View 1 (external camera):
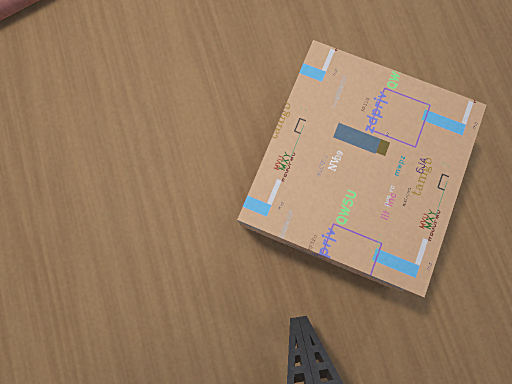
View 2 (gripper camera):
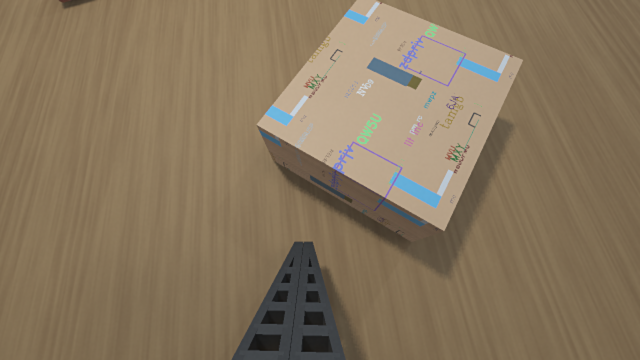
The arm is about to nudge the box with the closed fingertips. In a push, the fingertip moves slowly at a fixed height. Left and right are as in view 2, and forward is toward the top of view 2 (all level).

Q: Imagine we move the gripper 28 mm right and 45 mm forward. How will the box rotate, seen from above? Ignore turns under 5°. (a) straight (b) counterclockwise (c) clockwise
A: a

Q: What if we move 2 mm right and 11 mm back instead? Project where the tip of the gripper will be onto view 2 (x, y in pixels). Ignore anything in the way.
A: (307, 269)
